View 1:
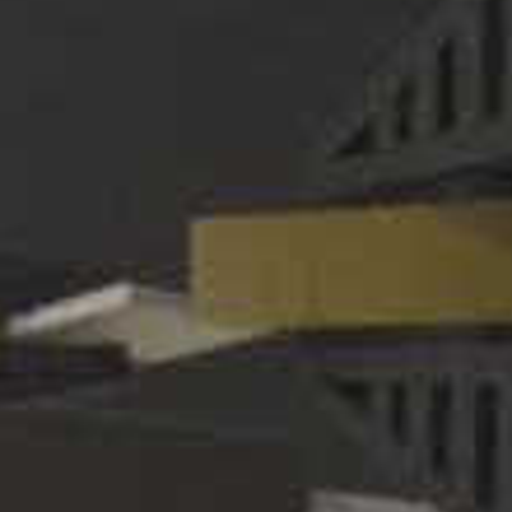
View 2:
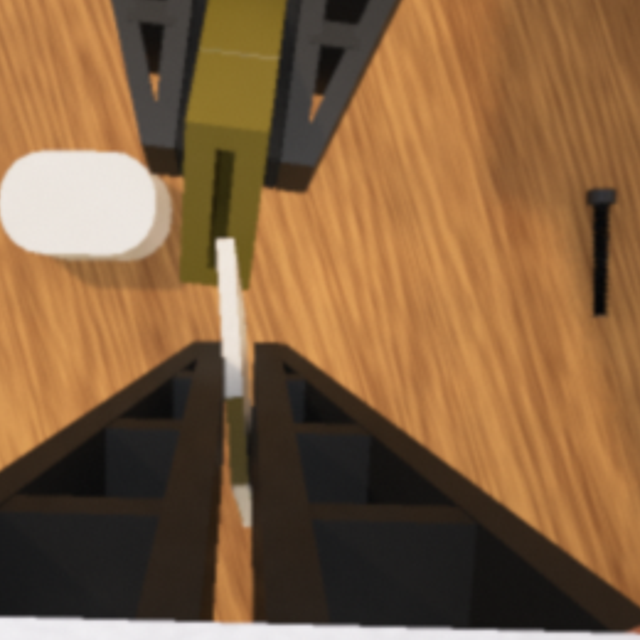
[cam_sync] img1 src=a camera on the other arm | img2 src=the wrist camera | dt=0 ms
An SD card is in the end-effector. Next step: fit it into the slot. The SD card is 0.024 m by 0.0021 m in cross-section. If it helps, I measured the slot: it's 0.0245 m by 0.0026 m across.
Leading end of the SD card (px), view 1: x=205, y=307
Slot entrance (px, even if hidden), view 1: x=271, y=279
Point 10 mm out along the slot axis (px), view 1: x=192, y=282
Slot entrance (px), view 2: x=220, y=214
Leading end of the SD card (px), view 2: x=231, y=278
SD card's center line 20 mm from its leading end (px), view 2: x=240, y=417
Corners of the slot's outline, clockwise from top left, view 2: x=215, y=149, x=235, y=151, x=224, y=270, x=207, y=268
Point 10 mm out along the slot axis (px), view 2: x=211, y=269
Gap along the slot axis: 9.4 mm
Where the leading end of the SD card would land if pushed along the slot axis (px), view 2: x=239, y=226
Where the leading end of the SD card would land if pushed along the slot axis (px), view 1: x=279, y=306
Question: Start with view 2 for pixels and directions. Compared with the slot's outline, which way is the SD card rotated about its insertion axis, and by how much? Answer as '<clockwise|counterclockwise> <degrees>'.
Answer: counterclockwise 8
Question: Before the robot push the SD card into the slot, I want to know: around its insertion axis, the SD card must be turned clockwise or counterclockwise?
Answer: Clockwise
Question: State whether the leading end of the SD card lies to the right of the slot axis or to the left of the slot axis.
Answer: Right
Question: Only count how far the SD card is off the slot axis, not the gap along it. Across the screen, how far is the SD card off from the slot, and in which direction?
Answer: 2.9 mm to the right
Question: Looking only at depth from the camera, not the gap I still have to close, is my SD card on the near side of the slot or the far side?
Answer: It's on the far side.
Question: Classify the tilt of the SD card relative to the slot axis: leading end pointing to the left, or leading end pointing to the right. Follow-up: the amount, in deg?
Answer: Left, 11°
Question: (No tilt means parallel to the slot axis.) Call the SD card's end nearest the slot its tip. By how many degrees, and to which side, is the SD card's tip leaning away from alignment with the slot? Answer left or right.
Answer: 11 degrees, left
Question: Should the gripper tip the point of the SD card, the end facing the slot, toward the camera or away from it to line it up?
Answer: Away from it
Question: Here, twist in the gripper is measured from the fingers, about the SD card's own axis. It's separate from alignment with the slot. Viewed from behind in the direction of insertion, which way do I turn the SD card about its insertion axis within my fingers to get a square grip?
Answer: Clockwise
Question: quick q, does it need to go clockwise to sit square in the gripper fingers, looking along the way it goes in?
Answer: yes
